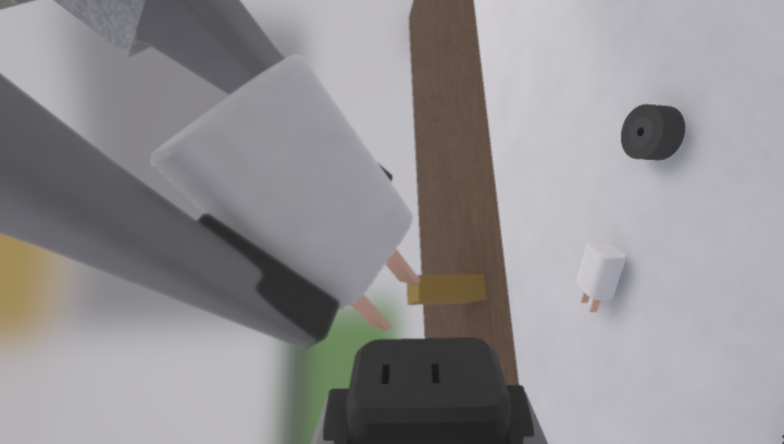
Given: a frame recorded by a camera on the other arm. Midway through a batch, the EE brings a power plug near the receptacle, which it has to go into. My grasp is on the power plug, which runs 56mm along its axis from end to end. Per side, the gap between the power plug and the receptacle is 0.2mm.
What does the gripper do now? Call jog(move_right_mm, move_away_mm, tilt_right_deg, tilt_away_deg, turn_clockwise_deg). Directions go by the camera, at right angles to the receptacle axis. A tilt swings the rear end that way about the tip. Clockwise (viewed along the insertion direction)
jog(2.8, 0.9, 29, 14, 50)
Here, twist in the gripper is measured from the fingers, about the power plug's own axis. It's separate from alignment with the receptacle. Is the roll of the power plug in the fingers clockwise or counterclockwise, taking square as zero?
clockwise
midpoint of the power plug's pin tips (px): (396, 303)
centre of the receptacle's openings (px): (410, 373)
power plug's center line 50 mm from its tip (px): (247, 130)
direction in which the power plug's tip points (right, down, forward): [0.50, 0.72, 0.48]
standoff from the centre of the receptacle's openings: 21.3 mm
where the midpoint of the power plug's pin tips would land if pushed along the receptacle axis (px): (399, 376)
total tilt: 32.0 deg
